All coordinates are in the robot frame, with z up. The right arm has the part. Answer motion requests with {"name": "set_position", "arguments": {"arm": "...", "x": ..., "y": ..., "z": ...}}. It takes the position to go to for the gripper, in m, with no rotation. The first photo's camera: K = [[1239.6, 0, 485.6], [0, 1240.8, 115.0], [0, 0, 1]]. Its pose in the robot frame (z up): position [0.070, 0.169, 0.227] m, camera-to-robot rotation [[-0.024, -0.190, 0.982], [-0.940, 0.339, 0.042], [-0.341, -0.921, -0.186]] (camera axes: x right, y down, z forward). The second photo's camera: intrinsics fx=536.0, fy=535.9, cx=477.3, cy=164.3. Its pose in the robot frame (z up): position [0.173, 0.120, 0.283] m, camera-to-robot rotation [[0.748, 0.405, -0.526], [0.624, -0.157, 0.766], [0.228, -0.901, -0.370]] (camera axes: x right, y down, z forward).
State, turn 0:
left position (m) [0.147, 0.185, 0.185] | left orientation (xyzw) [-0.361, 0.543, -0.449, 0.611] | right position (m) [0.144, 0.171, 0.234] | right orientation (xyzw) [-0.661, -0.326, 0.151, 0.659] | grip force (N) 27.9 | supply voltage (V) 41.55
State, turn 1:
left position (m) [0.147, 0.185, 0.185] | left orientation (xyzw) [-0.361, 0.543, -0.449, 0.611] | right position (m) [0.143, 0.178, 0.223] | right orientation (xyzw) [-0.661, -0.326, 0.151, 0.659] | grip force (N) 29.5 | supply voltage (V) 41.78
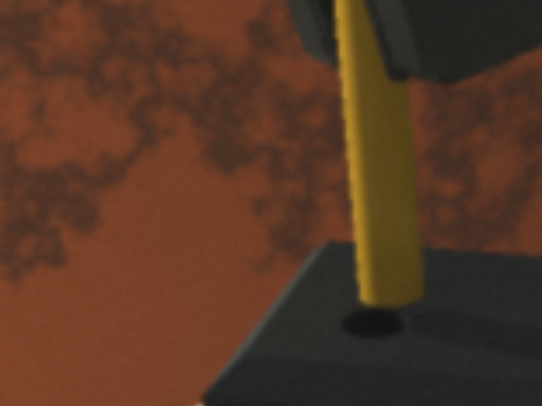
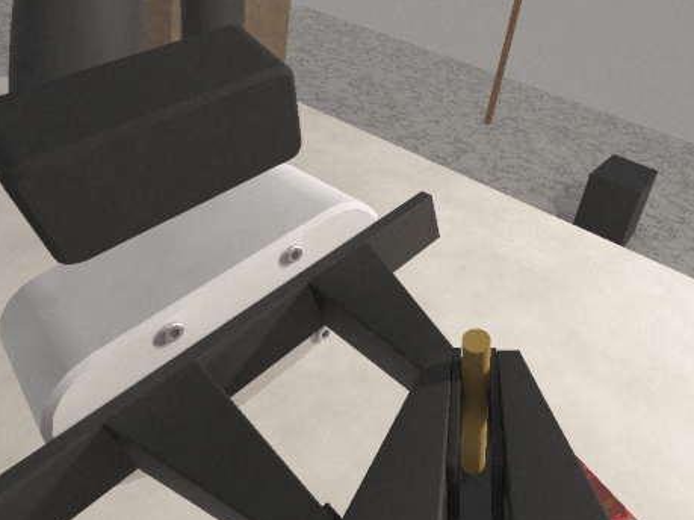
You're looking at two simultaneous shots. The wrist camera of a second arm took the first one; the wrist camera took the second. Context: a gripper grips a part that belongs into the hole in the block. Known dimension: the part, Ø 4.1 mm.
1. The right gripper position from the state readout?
[0.143, 0.178, 0.223]

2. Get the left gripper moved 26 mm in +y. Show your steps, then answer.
Now at [0.147, 0.185, 0.185]
Move by [0.000, 0.026, 0.000]
x: 0.147 + 0.000 = 0.147
y: 0.185 + 0.026 = 0.211
z: 0.185 + 0.000 = 0.185
Answer: {"name": "set_position", "arguments": {"arm": "left", "x": 0.147, "y": 0.211, "z": 0.185}}

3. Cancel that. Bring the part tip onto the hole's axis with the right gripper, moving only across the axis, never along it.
{"name": "set_position", "arguments": {"arm": "right", "x": 0.142, "y": 0.179, "z": 0.223}}
